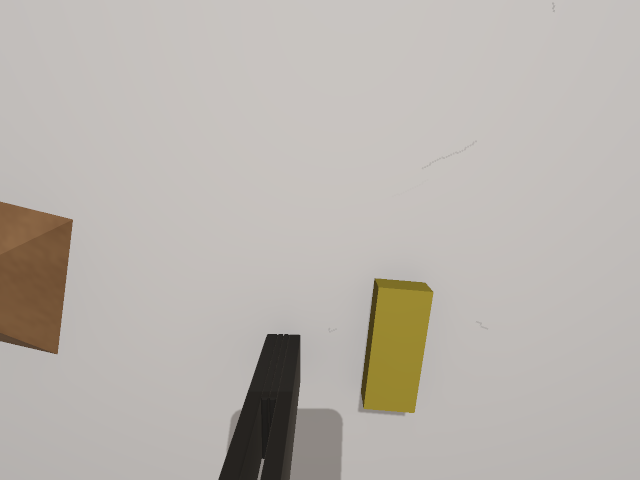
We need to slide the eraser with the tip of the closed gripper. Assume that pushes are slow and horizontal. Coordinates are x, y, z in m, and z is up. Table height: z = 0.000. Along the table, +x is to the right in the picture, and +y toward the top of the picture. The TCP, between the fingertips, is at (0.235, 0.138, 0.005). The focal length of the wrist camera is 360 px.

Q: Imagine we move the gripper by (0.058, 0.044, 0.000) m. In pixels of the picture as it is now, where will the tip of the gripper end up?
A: (436, 251)

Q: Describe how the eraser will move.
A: It slides, and turns clockwise by about 35° (seen from above).
